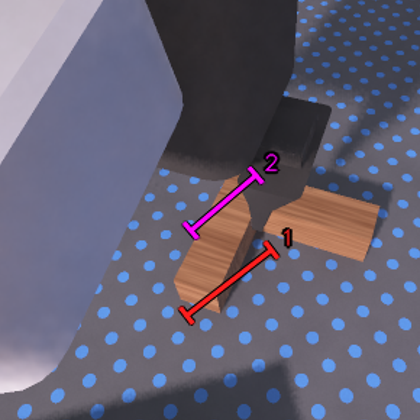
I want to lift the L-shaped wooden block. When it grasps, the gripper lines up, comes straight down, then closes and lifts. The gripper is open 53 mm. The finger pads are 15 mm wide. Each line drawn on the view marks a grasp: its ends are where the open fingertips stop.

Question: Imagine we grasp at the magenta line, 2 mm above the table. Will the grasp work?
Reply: No
